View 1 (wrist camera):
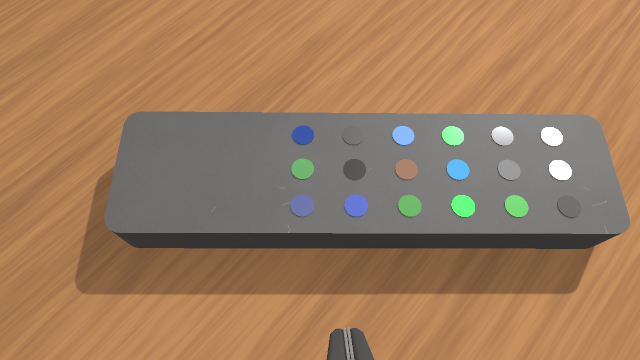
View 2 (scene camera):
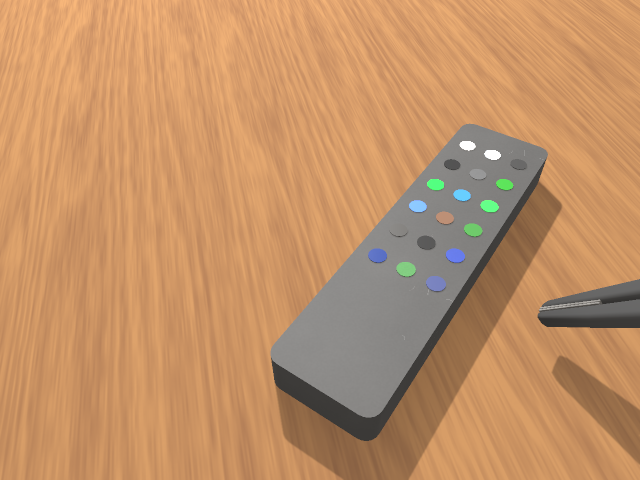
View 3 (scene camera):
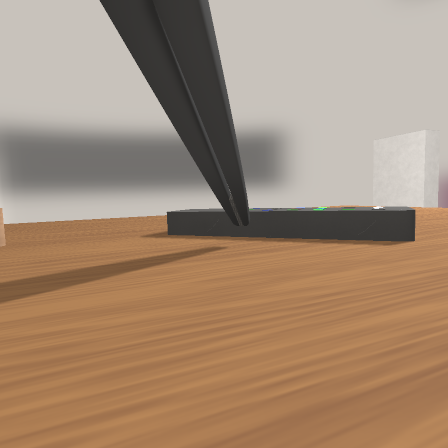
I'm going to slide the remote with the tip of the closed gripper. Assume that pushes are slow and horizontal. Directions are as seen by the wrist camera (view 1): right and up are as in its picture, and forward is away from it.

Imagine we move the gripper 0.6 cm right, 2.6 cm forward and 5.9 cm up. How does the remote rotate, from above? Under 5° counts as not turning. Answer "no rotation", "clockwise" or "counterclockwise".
clockwise

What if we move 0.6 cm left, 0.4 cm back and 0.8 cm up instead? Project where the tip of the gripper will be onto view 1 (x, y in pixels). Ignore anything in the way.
(326, 310)

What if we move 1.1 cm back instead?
(348, 349)
